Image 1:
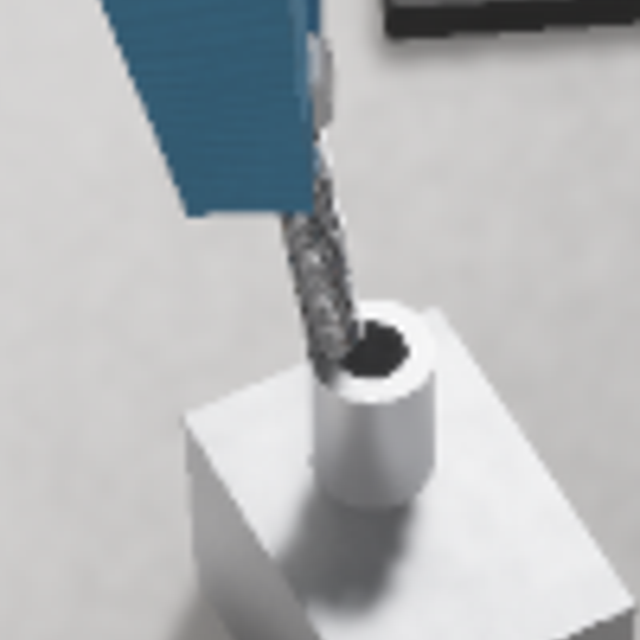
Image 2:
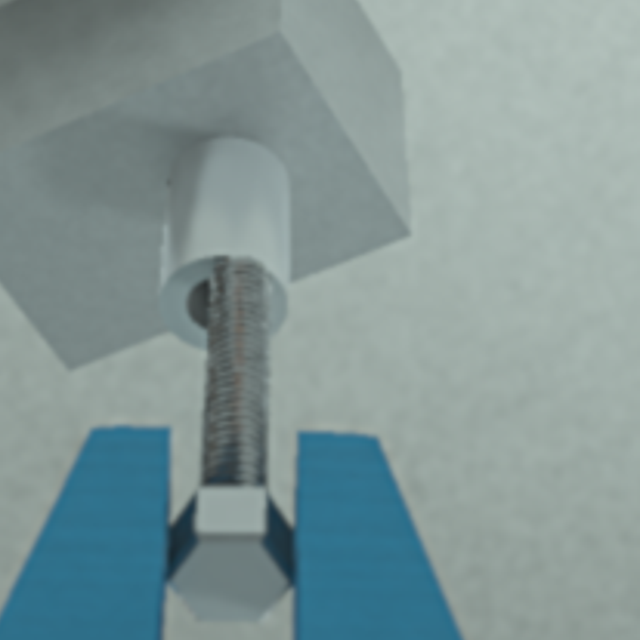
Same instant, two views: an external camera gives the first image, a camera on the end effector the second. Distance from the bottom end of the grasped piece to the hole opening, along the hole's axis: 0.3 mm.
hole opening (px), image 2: (223, 305)
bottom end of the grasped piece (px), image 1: (334, 333)
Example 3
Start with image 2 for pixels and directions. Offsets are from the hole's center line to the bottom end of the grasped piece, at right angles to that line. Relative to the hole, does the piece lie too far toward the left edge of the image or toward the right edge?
It lies too far toward the right edge.
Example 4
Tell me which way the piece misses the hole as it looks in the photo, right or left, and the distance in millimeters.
Right, 1.1 millimeters
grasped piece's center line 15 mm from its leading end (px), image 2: (235, 425)
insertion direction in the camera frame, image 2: [0.02, -0.56, 0.83]
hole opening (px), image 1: (371, 350)
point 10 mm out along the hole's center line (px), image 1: (370, 258)
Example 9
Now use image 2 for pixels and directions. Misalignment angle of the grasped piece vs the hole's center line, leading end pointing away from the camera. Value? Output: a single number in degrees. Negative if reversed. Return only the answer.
+6
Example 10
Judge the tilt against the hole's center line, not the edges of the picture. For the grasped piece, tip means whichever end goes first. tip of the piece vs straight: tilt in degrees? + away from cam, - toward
+6°
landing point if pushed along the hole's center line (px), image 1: (334, 336)
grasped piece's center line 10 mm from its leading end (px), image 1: (314, 241)
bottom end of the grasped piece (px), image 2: (241, 279)
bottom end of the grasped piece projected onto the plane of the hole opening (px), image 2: (241, 276)
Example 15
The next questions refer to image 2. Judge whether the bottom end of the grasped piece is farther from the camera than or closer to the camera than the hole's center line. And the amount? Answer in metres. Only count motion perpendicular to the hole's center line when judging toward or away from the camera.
0.0025 m closer
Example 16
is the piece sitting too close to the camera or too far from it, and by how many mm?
too close to the camera, 2.5 mm
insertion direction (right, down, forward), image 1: [-0.01, 0.55, 0.83]
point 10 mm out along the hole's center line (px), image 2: (219, 413)
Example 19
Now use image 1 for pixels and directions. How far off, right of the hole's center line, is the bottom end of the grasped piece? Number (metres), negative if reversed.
-0.0024
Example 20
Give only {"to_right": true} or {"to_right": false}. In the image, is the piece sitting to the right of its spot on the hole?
{"to_right": false}
